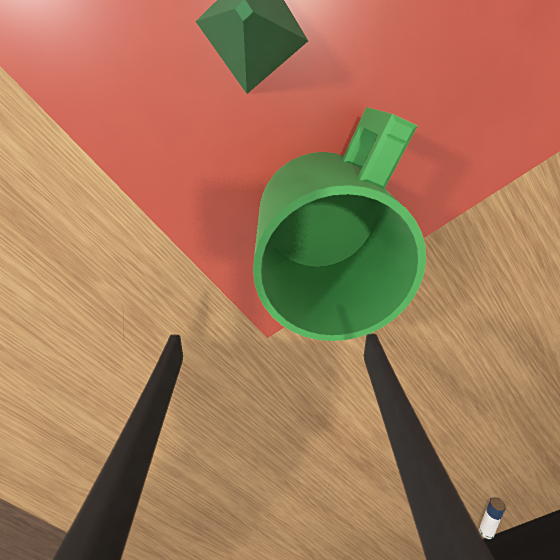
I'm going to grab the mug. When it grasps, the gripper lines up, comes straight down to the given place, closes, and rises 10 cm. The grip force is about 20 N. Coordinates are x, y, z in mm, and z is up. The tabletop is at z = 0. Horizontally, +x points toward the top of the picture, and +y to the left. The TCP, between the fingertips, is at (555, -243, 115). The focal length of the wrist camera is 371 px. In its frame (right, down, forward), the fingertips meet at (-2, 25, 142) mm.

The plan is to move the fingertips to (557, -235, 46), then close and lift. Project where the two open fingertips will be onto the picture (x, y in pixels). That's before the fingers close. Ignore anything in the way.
(195, 262) and (324, 262)

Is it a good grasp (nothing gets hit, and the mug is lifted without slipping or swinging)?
Yes

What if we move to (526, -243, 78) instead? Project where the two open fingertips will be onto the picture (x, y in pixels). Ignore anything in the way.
(205, 346) and (343, 345)

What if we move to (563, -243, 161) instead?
(139, 430) and (405, 428)
